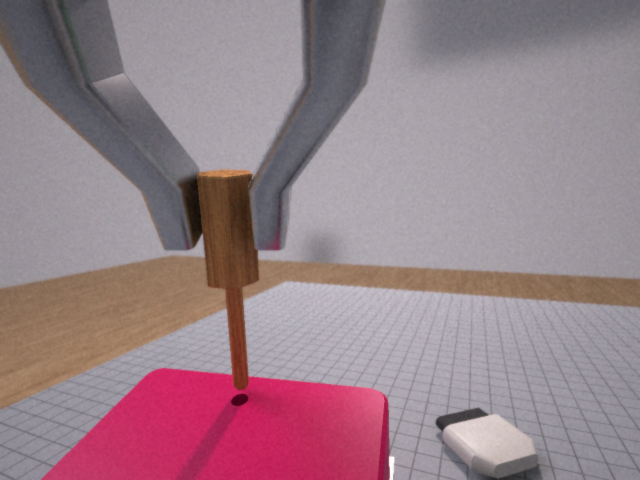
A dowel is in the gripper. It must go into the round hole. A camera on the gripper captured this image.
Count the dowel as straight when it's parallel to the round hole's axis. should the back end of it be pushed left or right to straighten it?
left
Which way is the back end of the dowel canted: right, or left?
It's canted right.
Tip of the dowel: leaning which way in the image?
Left
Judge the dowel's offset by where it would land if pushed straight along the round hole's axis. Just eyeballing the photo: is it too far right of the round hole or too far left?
It's too far right.
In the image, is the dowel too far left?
No
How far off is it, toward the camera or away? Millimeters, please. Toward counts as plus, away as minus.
-3 mm
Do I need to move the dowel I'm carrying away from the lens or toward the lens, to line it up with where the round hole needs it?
I need to move it toward the lens.
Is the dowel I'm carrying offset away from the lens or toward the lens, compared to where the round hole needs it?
It's offset away from the lens.
